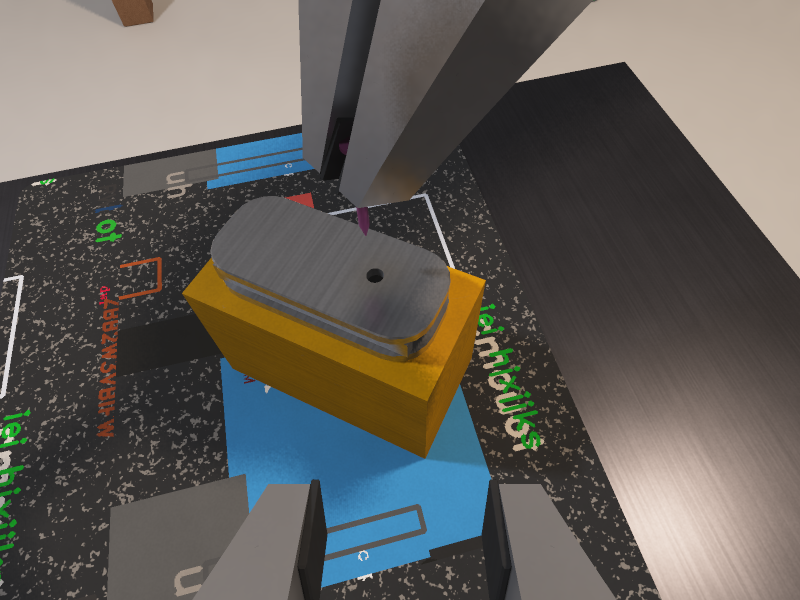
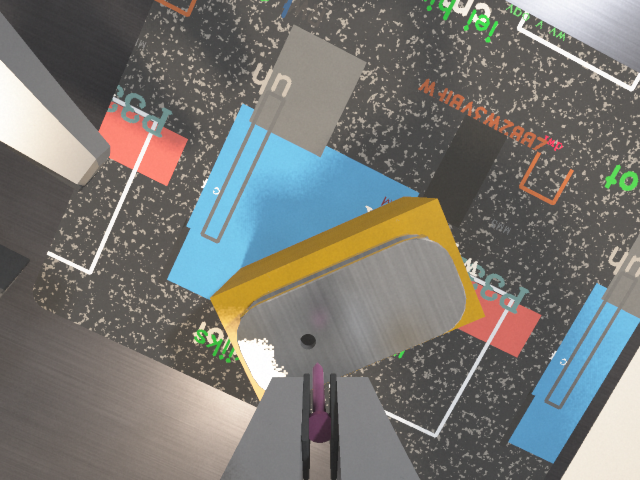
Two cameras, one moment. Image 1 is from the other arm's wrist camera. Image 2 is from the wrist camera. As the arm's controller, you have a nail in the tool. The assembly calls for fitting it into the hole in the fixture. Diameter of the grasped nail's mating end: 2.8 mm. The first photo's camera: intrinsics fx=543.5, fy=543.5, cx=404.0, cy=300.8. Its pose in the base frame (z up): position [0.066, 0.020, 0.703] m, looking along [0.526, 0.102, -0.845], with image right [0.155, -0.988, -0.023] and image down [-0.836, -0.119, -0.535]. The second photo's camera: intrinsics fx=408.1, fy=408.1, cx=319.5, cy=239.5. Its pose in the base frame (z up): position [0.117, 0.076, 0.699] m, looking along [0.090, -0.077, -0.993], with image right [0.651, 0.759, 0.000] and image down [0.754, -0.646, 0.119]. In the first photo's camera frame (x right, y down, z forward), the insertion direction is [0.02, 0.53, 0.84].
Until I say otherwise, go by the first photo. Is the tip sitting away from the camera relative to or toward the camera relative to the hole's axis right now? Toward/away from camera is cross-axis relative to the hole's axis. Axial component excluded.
away

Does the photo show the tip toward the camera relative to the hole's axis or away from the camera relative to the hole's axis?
away

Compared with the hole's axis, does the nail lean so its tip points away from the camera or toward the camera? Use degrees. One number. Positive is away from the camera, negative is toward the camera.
-1.4

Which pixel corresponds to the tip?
(365, 235)

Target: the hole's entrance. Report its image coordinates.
(375, 275)

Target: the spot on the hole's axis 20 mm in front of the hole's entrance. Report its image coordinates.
(369, 228)

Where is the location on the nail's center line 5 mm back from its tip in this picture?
(363, 222)

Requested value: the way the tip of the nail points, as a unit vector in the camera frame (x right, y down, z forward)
[0.03, 0.56, 0.83]

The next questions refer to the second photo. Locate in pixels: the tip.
(317, 363)

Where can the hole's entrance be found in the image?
(308, 341)

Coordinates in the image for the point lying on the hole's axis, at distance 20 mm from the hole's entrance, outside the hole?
(305, 370)

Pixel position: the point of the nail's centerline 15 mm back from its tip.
(318, 391)

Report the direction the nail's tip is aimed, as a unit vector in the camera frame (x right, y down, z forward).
[-0.02, -0.13, 0.99]

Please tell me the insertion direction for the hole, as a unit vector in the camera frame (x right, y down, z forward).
[0.00, -0.12, 0.99]

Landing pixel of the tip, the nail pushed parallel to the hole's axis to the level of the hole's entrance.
(317, 343)

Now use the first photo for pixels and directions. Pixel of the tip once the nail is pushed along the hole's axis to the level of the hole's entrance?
(370, 267)
